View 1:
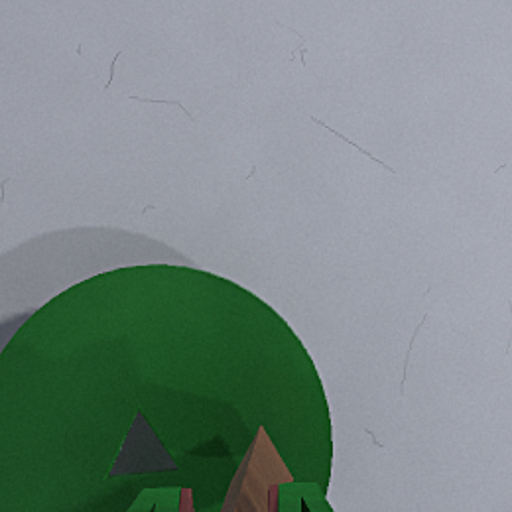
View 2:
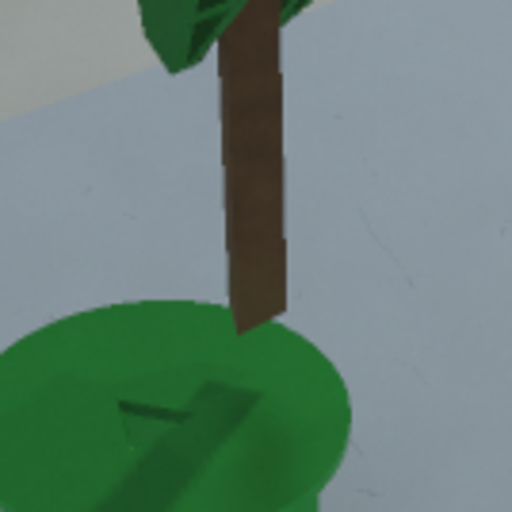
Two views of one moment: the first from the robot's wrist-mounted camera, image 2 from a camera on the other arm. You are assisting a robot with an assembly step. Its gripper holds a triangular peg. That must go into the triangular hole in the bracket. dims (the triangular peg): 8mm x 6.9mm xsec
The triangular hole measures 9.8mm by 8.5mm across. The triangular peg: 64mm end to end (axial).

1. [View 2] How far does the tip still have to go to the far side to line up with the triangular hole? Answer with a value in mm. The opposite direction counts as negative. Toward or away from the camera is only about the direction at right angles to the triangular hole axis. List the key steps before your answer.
View 2: tip at (251,315), triangular hole at (148,421)
View 1: tip at (262,461), triangular hole at (141,453)
Let g be the gap along the axis, d the offset away from view 2's camera, and s the offset to the right in view 2
s ≈ 13.3 mm
In view 2 it looks 12.4 mm out along the axis: 0.79 g + 0.61 d - 0.02 s = 12.4
In view 1 it looks -7.1 mm out along the axis: 0.26 g - 0.96 d + 0.04 s = -7.1
Solving: g = 8.2 mm, d = 10.2 mm
Answer: -10.2
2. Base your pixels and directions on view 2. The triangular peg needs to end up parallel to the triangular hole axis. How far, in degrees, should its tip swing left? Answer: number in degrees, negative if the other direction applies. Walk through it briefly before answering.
Tip at (251,315)
30 mm back along its center line: (243,104)
If it were straight, that would be at (247,102)
The difference has a component of 4.4 px left
At about 8.56 px/mm, that's 4.4 / 8.56 = 0.5 mm
Its tail end leans asin(0.5 / 30) = 1° that way, so its tip points right
Answer: 1
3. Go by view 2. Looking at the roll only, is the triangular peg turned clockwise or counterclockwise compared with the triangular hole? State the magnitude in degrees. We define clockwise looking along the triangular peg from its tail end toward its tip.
3° clockwise
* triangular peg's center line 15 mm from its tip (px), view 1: (253,493)
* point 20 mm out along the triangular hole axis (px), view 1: (115,493)
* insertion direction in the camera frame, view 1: [-0.02, 0.12, 0.99]
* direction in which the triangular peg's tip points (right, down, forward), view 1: [0.00, 0.12, 0.99]
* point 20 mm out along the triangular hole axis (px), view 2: (141,287)
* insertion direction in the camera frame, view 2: [0.06, 0.72, 0.69]
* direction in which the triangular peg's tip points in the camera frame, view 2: [0.08, 0.71, 0.70]
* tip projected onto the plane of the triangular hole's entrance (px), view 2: (251,367)
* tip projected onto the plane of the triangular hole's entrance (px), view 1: (264,446)
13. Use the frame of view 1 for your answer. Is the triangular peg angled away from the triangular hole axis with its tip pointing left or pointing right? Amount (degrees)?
1° right
